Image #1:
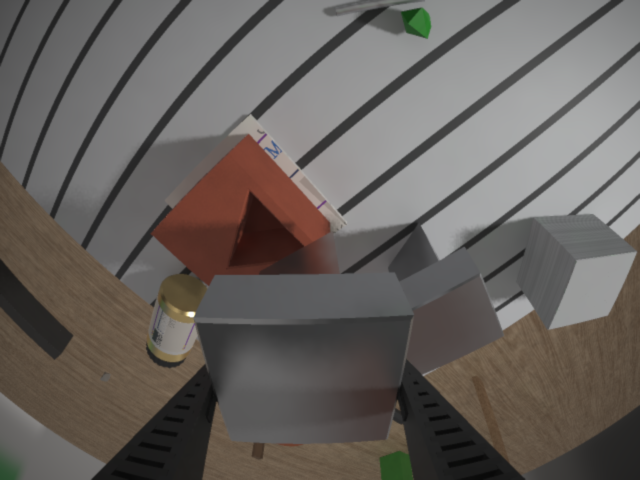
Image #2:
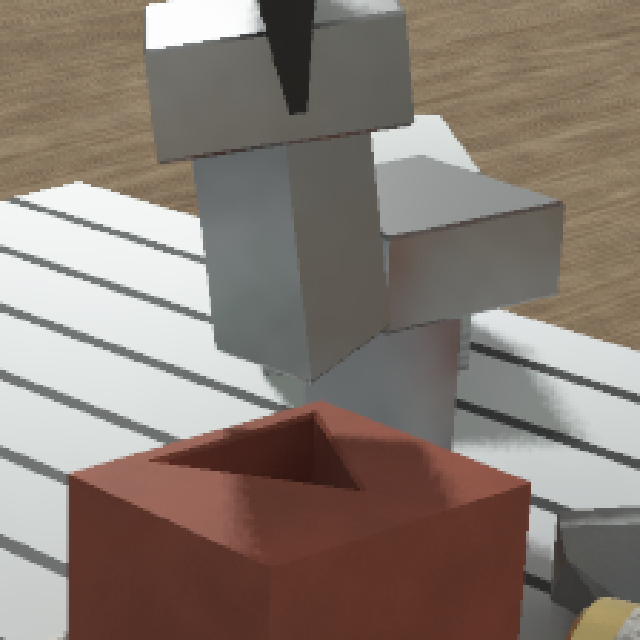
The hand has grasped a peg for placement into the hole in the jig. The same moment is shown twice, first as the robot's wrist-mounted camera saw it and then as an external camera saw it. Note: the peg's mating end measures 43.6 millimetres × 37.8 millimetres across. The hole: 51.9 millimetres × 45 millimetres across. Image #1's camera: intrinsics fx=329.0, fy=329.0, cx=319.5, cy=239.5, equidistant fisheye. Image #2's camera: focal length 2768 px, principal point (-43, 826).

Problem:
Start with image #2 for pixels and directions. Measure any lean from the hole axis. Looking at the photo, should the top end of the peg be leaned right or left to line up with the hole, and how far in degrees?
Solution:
Right, 8°

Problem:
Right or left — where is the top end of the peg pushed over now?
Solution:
It is pushed over to the left.

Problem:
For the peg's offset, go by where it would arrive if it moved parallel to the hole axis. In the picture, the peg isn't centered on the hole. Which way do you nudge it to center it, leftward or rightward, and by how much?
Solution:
Leftward, 6.2 mm

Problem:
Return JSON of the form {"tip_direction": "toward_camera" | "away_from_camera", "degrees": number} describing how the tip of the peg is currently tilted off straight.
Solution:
{"tip_direction": "toward_camera", "degrees": 2}

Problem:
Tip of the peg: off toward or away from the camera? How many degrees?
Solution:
Toward, 2°

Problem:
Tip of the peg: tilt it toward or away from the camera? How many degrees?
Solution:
Away, 2°

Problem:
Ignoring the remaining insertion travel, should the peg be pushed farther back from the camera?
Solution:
No.

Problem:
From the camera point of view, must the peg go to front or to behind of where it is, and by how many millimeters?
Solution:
To front, 26.1 mm
